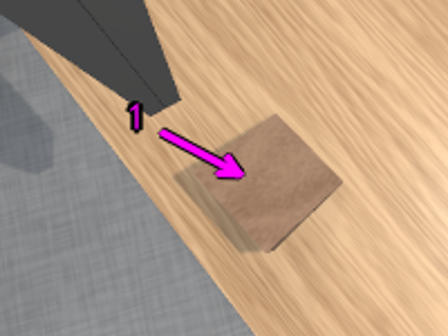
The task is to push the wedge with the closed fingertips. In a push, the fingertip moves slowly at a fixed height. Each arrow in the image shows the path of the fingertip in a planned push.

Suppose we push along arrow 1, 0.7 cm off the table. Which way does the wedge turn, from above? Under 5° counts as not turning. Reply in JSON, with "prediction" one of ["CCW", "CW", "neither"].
{"prediction": "neither"}
